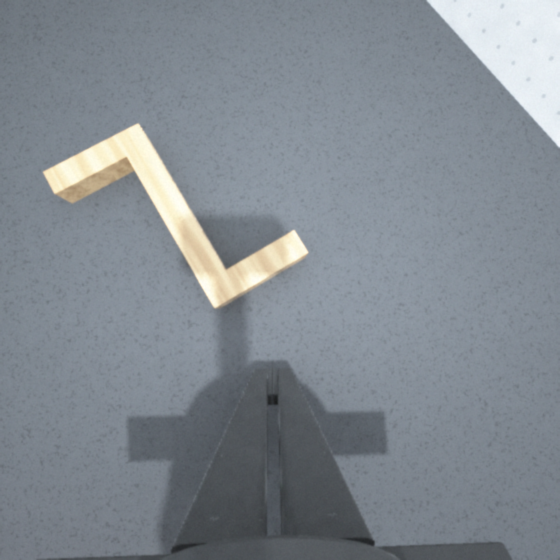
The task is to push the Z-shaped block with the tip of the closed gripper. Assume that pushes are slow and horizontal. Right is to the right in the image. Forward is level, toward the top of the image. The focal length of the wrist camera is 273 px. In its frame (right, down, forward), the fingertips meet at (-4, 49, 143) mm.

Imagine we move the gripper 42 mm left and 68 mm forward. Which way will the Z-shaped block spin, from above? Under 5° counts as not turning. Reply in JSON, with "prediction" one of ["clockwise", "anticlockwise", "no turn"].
{"prediction": "no turn"}

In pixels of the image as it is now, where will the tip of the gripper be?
(196, 246)
